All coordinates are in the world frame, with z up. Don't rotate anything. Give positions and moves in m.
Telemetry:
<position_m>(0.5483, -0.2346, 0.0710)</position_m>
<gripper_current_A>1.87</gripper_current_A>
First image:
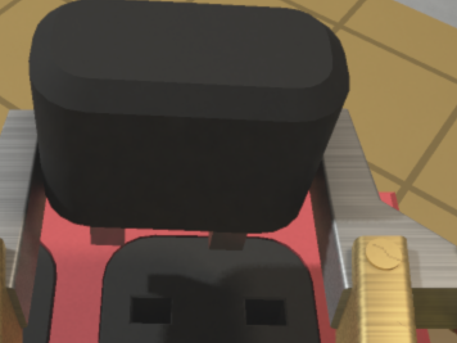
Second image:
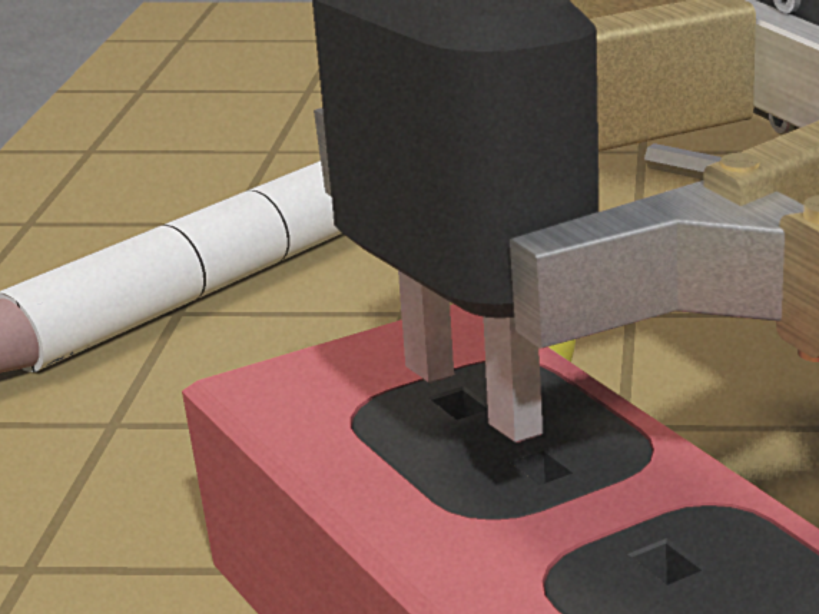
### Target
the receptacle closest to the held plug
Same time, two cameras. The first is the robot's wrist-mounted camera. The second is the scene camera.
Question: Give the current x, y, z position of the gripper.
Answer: (0.5483, -0.2346, 0.0710)

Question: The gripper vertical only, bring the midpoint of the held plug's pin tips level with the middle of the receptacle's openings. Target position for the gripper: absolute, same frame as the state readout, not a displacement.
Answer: (0.5483, -0.2346, 0.0595)
